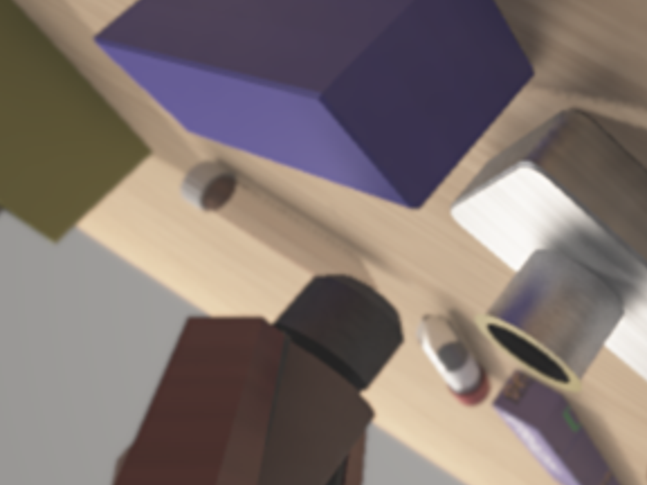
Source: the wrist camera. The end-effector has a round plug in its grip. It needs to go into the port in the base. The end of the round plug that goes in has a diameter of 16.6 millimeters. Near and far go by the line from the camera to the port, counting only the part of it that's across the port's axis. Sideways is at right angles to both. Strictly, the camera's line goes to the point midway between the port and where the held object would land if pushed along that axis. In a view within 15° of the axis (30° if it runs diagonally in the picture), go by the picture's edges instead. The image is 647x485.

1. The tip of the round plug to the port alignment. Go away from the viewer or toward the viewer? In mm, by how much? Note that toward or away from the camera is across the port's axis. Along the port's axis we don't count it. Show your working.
Tip at [368, 298], port at [528, 353]
Gap along the axis ≈ 9.2 mm
Pushed straight in, it lands at [406, 252]
Its miss has a component of 10.1 px toward the viewer
Scale that way ≈ 1.39 px/mm
Offset = 10.1 / 1.39 = 7.3 mm
Final answer: Away, 7.3 mm
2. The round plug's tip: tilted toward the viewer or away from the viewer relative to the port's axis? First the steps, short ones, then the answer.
If it were straight, the round plug would be seen about 81° from end-on
It's seen about 74° from end-on
Its back end leans 81 - 74 = 7° toward the viewer, so its tip points away from the viewer
Final answer: Away
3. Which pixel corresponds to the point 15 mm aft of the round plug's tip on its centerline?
[303, 377]
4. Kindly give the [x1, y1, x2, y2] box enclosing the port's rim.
[486, 323, 570, 383]
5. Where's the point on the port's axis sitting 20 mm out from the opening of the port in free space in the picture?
[456, 454]
